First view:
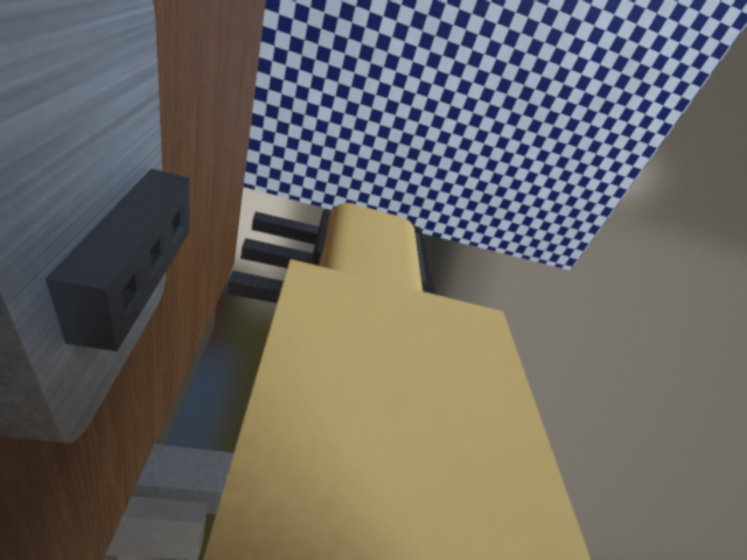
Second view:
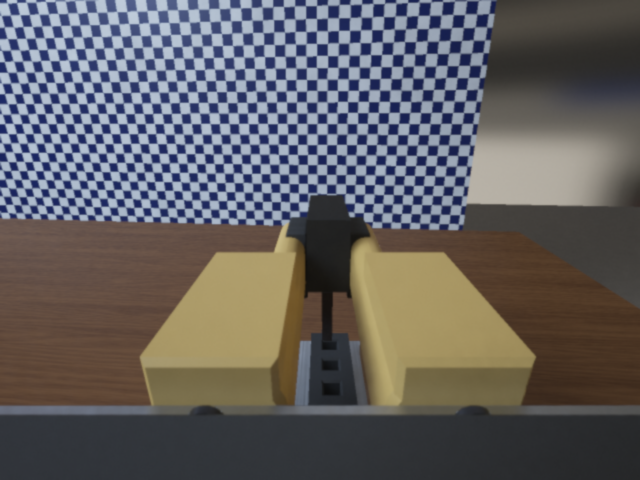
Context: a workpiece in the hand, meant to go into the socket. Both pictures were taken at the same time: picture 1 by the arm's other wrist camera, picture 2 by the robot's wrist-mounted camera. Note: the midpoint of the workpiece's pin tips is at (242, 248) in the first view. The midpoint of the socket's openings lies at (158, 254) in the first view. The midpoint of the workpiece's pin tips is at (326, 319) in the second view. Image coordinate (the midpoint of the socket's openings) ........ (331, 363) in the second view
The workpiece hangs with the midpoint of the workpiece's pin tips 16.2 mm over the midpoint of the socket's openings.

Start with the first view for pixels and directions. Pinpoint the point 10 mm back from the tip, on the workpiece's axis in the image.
(285, 257)

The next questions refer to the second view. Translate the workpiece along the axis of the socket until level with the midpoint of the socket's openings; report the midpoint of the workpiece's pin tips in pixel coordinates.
(326, 353)

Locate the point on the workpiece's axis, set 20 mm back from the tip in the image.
(326, 271)

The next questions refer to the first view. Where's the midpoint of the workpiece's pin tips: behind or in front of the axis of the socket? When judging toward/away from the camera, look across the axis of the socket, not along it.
behind

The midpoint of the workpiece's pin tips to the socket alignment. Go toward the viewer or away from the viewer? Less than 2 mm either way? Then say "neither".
toward

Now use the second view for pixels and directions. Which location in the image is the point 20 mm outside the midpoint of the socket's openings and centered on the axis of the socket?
(331, 318)

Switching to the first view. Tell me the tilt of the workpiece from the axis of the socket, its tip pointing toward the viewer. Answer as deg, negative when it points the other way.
1

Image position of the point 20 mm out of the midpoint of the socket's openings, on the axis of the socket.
(253, 274)

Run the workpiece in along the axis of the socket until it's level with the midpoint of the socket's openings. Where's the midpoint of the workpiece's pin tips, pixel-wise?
(168, 231)

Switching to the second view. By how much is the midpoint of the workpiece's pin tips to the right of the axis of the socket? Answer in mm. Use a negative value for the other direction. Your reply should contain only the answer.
-2

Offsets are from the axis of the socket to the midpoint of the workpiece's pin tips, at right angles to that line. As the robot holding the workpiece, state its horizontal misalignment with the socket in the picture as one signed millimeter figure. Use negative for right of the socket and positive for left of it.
+2 mm
